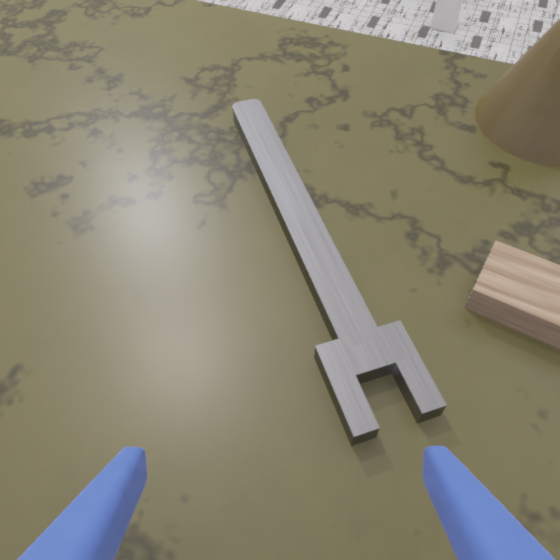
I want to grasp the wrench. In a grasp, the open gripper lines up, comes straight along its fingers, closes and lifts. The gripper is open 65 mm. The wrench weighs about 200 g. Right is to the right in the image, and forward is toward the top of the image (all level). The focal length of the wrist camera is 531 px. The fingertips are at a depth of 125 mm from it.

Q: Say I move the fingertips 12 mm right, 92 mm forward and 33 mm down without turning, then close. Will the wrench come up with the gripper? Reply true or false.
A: false

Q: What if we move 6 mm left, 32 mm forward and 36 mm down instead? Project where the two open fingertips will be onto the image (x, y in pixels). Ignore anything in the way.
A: [166, 401] and [365, 400]
